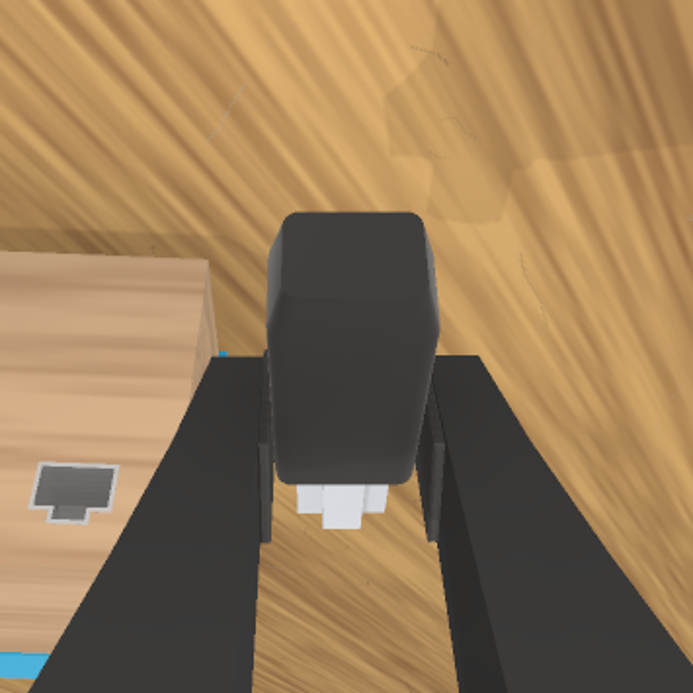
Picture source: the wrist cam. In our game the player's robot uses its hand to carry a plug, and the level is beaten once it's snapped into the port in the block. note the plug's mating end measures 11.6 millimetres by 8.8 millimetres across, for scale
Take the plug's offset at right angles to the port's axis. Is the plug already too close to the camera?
Yes

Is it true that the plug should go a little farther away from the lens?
Yes

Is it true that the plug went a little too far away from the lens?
No

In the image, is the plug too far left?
No

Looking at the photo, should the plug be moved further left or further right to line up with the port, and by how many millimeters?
Further left, 38 mm
